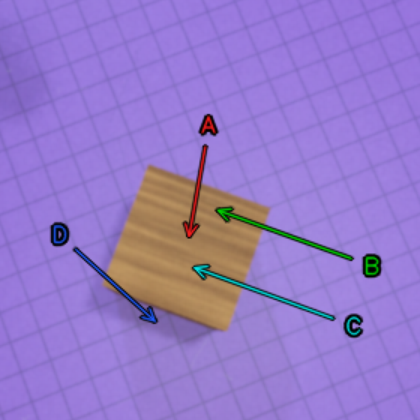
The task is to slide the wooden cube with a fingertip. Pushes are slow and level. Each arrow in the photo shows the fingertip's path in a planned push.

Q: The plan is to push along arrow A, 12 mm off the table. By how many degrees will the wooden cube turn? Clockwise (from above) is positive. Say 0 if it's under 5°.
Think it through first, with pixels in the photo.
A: The push goes from (205, 146) to (189, 236).
In the photo, it goes mostly down.
The center of mass is at (185, 254). Projected to the push's height, it's at (184, 258).
The push's line passes through the center of mass.
Pushing down, through the center of mass, slides it with almost no turn.
Answer: 0
